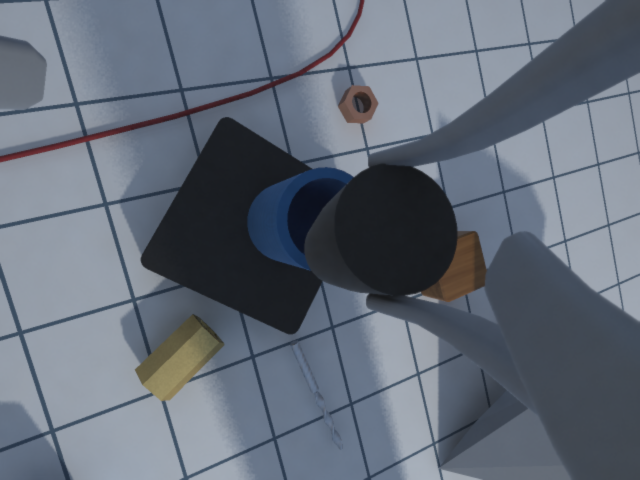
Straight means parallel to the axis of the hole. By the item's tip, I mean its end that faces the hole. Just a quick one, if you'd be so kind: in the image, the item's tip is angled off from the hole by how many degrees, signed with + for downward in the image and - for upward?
+9.1°
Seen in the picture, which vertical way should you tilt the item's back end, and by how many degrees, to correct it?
Down, 9.1°
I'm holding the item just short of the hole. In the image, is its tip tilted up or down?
Down
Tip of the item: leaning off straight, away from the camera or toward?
Away
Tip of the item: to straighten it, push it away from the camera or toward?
Toward
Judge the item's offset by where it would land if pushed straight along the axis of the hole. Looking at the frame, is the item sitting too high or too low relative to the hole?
Too low
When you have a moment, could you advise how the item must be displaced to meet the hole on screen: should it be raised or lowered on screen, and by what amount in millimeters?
Raised, 8.9 mm
